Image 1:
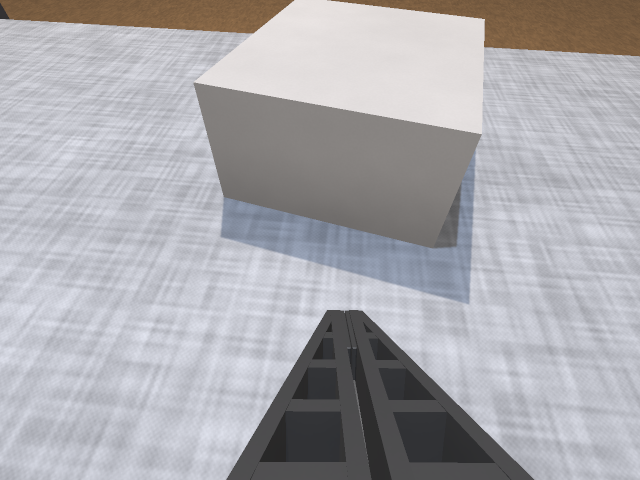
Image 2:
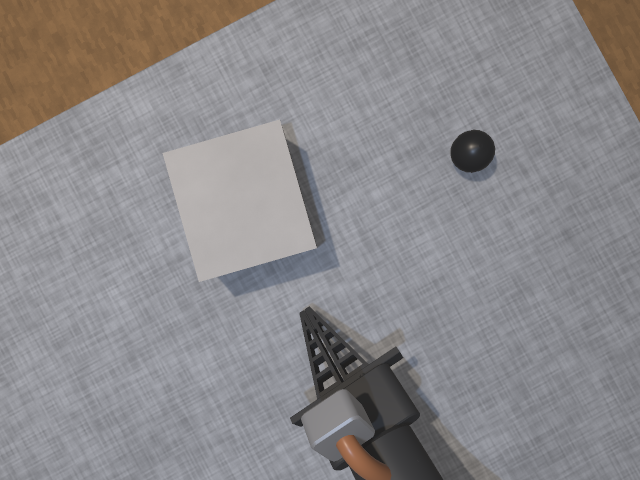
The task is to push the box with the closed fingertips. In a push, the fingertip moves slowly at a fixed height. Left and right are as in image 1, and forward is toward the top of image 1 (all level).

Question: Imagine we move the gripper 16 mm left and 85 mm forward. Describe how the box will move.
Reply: It slides, and turns clockwise by about 10° (seen from above).
